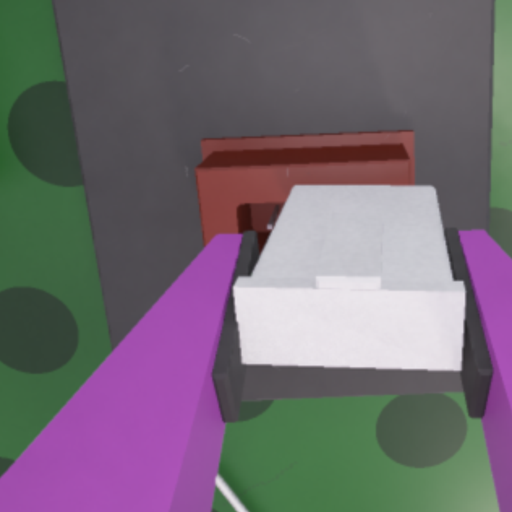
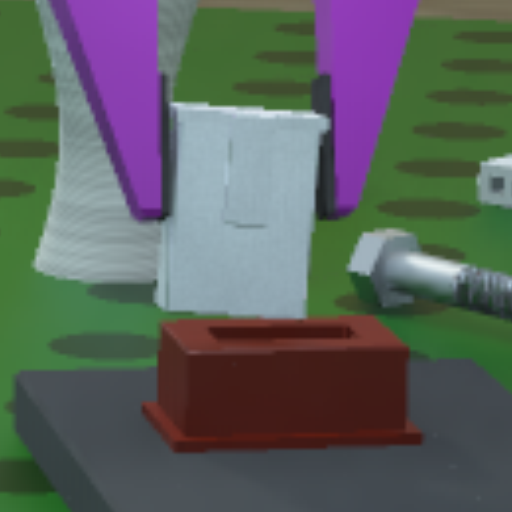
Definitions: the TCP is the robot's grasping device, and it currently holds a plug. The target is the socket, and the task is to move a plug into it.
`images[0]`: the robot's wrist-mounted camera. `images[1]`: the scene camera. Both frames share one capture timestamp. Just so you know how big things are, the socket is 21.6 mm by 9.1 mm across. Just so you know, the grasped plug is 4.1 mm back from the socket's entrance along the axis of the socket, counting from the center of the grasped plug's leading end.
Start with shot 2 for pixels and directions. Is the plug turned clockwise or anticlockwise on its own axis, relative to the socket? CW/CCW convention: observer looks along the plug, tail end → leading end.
clockwise

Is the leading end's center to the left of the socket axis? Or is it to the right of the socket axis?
left

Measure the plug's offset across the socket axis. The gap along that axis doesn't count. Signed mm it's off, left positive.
8 mm

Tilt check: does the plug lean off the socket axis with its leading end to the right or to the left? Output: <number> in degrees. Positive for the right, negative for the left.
-3

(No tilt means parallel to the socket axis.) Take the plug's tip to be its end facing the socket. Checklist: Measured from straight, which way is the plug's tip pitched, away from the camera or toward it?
The tip is pitched 5° toward the camera.

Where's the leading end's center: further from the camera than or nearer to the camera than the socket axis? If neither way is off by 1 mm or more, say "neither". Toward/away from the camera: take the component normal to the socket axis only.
nearer

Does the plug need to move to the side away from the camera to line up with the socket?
Yes

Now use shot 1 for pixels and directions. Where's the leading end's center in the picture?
[363, 211]

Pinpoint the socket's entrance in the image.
[306, 228]

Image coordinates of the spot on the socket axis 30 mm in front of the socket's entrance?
[286, 325]

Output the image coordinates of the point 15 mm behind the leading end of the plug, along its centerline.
[357, 258]

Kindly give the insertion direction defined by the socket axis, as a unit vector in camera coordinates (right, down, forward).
[-0.01, -0.26, 0.96]

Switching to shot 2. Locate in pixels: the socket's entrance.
[283, 332]

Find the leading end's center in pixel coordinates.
[229, 312]

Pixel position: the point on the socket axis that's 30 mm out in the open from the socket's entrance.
[288, 133]

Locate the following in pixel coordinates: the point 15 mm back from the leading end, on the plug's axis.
[238, 211]

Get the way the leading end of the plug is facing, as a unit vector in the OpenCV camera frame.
[-0.09, 0.99, 0.09]

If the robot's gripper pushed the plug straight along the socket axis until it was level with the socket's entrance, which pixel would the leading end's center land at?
[229, 339]

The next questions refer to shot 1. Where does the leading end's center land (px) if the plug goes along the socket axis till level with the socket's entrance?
[362, 203]
